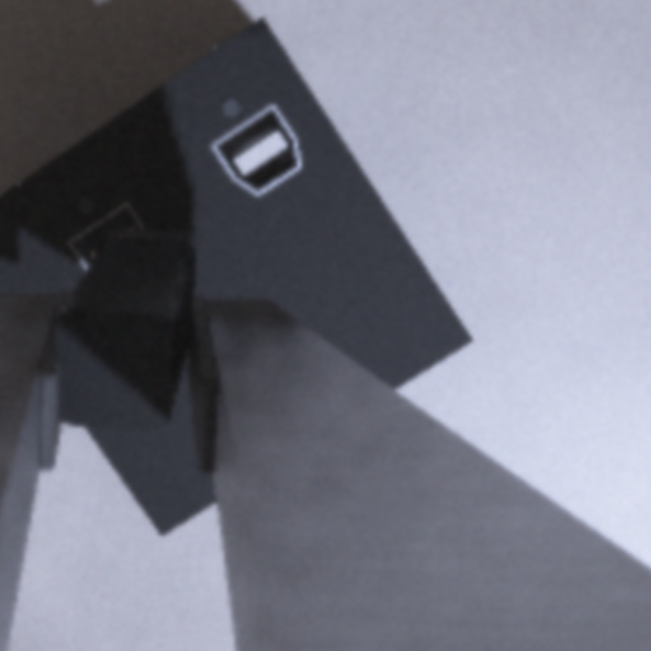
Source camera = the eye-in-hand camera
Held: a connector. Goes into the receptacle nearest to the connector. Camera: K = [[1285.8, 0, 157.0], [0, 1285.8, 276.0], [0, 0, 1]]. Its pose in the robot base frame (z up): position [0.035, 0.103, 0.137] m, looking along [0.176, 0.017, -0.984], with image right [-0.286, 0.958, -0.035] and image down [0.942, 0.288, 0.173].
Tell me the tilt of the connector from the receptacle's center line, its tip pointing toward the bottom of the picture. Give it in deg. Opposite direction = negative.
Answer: -5.7
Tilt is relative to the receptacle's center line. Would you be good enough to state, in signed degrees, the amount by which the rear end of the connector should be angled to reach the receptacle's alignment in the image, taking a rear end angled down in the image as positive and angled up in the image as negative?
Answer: -5.7°
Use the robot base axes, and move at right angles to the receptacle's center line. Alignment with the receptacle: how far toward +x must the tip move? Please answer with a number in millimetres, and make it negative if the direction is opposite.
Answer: +0.9
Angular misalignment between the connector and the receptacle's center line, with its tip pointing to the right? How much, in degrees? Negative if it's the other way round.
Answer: +4.0
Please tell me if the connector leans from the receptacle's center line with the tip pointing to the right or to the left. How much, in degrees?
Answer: 4.0° right
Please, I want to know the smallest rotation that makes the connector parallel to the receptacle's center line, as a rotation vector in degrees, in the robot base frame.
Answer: [-2, -7, 0]
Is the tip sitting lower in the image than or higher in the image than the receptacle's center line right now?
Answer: lower
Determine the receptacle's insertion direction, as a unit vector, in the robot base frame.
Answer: [0.00, 0.00, -1.00]
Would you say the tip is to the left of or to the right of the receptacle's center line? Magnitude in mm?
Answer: 5.3 mm right
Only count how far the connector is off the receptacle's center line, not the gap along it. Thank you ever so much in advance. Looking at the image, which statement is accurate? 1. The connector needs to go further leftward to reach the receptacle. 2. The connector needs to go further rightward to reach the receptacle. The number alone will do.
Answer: 1
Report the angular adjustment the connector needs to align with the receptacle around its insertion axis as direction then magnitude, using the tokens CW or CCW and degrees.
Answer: CCW 35.7
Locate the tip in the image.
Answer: [158, 259]
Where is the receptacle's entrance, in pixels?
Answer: [116, 249]
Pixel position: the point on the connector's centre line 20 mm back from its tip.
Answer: [139, 307]
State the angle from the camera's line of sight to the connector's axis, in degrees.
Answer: 16.1
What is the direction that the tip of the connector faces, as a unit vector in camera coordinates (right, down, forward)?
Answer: [0.10, -0.27, 0.96]
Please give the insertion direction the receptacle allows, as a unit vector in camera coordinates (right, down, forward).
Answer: [0.03, -0.17, 0.98]
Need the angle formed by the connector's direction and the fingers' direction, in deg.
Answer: 6.9
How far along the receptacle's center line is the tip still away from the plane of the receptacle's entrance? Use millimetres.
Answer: Can't tell exactly from nearly end-on: probably 0 to 10 mm. A look from the side would help.
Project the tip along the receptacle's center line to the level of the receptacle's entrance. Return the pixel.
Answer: [159, 255]
